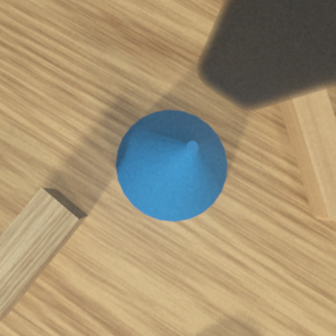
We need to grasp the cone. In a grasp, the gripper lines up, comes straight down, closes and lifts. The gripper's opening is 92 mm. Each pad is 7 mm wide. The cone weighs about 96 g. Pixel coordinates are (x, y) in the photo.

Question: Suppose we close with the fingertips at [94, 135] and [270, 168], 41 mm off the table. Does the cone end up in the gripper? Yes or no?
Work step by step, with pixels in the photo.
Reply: Way in: clear.
The fingers overlap it by 37 mm from their tips.
Width at the pads: 34 mm
Once gripped, the pads press on it about 25° from head-on.
Weight: about 96 g
Center of mass: [175, 160], 3 mm horizontally from the middle of where it's gripped
The pads can hold that.
Answer: Yes
